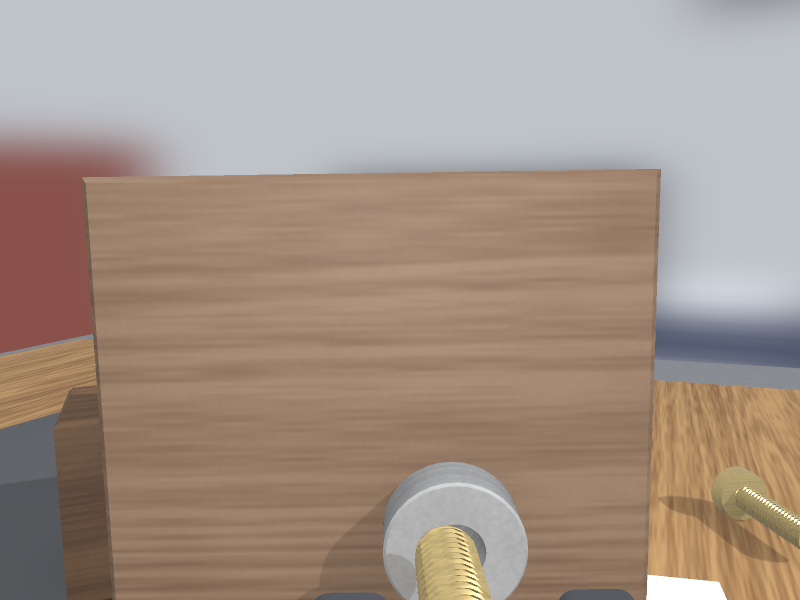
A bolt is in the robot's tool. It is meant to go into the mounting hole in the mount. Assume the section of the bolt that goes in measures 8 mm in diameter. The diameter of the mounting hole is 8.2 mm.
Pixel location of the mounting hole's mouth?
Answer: x=455, y=553
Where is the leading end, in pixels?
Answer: x=445, y=554
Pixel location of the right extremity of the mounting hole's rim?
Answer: x=485, y=548
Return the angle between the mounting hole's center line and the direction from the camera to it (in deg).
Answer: 28.5°
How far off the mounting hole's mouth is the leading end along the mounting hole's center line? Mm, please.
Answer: 5.6 mm
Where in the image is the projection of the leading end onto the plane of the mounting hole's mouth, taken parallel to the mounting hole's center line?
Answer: x=442, y=533
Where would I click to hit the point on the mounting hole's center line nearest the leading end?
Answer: x=459, y=575
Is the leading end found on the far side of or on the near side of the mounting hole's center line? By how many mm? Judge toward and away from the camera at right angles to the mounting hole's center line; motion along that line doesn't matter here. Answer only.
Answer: near side, 3.1 mm
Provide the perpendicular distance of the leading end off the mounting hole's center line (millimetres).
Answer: 3.4 mm
